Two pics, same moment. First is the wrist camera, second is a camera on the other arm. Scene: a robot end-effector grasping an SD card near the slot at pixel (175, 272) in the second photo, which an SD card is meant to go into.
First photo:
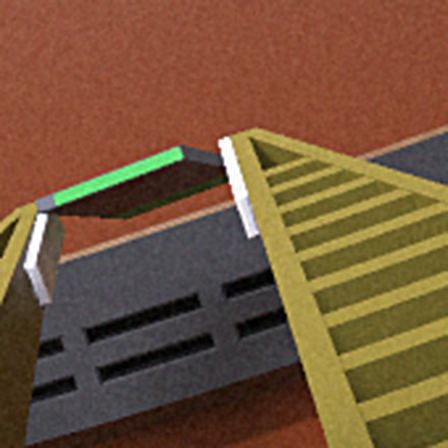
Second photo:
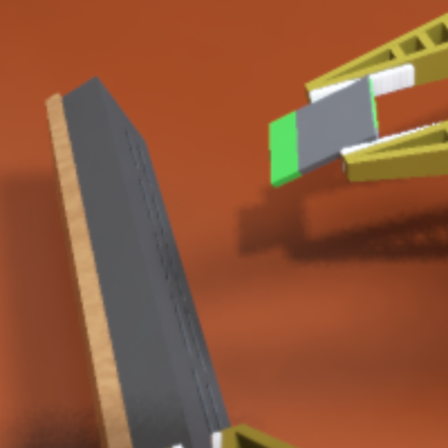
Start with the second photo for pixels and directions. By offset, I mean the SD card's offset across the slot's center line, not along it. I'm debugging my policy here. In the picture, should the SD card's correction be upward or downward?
Downward
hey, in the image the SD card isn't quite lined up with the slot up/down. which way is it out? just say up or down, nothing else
up
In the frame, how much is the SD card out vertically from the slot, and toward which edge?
16.1 mm, toward the top edge
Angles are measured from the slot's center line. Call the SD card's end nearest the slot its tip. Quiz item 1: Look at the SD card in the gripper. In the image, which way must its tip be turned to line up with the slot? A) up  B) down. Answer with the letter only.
B
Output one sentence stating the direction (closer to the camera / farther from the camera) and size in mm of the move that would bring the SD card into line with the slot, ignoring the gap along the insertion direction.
Move it 27.3 mm farther from the camera.
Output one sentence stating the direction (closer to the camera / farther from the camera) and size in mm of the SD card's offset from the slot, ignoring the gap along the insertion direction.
The SD card is 27.3 mm closer to the camera.
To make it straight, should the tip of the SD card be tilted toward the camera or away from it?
The tip should be tilted 16.9° toward the camera.
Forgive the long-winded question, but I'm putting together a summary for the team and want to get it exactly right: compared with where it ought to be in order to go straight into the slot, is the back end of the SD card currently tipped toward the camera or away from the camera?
Toward
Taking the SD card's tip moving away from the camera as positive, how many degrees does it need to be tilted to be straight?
-16.9°
